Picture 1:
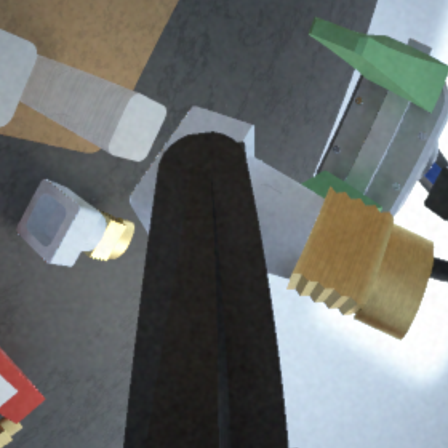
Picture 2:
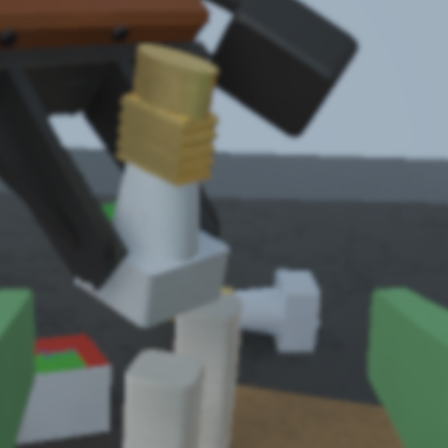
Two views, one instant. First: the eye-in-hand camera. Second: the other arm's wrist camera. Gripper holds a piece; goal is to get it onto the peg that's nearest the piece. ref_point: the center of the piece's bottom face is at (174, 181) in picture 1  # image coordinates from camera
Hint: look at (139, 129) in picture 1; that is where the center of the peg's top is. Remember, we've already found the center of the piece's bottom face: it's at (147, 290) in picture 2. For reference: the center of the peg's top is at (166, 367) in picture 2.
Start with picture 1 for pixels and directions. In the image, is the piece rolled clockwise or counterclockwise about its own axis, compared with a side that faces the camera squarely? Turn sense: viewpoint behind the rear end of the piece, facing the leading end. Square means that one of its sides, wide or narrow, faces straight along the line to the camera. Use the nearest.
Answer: Clockwise
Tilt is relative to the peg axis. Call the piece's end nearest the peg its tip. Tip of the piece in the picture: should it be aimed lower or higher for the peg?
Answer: higher
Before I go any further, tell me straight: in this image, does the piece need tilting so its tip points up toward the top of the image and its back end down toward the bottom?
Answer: Yes
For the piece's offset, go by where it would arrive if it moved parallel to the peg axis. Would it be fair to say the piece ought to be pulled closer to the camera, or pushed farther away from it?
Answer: pushed
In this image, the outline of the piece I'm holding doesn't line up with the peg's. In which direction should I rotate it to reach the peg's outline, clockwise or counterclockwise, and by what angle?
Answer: Counterclockwise, 30°.
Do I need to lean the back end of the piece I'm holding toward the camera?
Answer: Yes.
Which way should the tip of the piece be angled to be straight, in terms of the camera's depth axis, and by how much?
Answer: Away from the camera, 6°
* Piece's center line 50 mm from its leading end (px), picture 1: (398, 279)
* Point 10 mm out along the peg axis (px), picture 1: (169, 145)
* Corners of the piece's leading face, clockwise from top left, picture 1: (194, 102), (207, 168), (157, 250), (126, 199)
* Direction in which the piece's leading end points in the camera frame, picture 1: [-0.85, -0.39, 0.36]
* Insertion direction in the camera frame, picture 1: [-0.76, -0.49, 0.44]
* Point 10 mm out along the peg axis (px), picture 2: (168, 328)
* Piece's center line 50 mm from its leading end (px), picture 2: (173, 79)
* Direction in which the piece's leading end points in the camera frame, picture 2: [-0.10, 0.92, 0.37]
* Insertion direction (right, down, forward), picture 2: [-0.04, 0.97, 0.24]
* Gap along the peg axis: 17.1 mm
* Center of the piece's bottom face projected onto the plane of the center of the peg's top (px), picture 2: (144, 357)
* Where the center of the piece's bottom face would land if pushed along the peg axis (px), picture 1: (120, 150)
